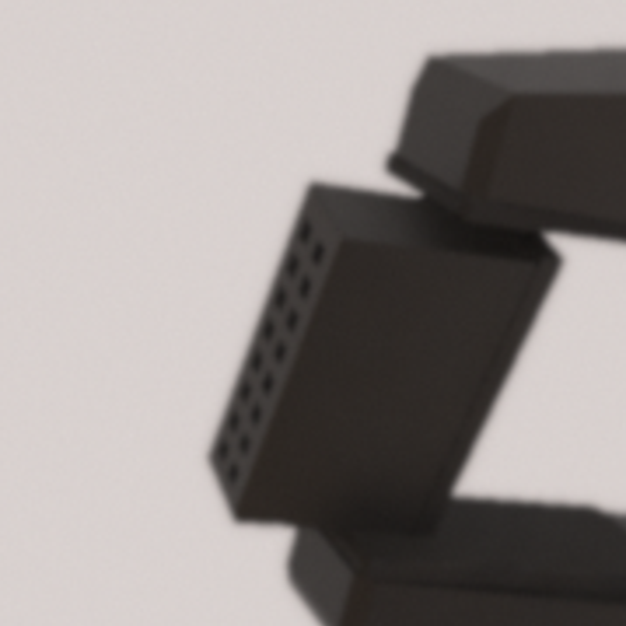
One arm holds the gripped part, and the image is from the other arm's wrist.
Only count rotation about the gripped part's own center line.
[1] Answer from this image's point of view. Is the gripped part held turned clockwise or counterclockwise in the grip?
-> Clockwise
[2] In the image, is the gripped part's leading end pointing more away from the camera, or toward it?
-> Toward
